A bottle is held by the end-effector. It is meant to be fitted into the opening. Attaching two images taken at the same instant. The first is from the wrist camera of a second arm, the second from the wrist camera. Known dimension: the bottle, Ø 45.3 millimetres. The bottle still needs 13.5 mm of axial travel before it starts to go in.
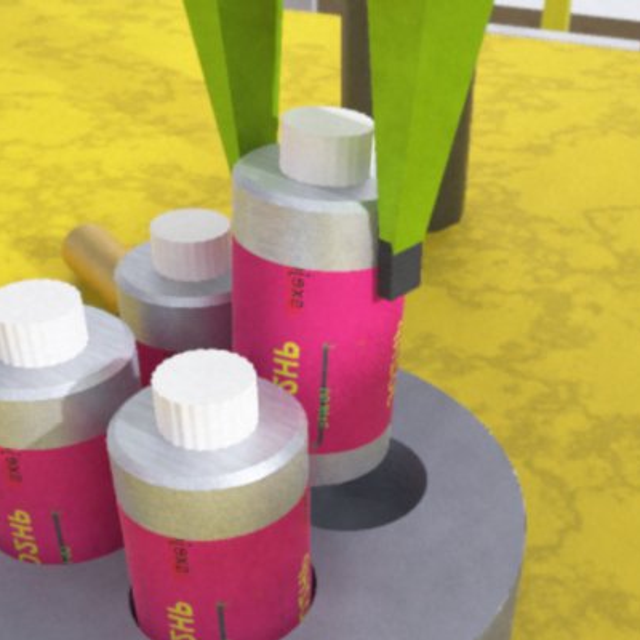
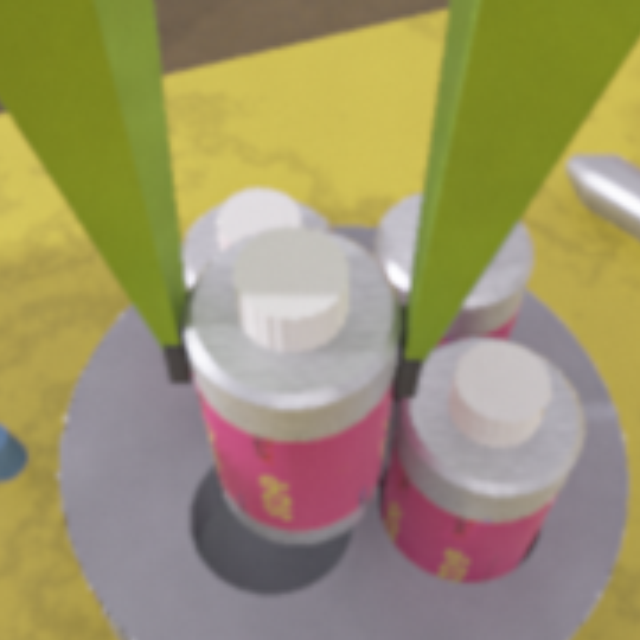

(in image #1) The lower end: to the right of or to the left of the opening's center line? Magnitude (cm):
left, 1.09 cm
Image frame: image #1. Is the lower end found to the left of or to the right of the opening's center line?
left
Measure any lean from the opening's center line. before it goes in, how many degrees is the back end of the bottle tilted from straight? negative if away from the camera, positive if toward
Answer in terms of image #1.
-2°
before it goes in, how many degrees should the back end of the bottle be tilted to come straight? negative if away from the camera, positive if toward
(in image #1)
+2°
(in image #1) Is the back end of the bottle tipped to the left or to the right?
right
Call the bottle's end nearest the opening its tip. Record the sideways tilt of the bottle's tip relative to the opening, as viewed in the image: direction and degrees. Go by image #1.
Left, 3°
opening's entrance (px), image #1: (347, 476)
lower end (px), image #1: (310, 442)
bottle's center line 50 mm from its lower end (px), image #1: (319, 288)
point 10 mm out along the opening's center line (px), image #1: (348, 450)
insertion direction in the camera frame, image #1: [-0.05, 0.80, 0.59]
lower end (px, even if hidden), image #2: (300, 469)
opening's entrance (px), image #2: (272, 513)
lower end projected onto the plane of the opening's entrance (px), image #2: (299, 490)
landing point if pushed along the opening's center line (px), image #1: (311, 478)
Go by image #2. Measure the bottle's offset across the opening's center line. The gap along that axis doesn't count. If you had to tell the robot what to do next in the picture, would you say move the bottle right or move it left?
I'd say move it left.
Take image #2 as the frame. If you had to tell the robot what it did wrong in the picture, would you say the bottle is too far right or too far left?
I'd say it's too far right.
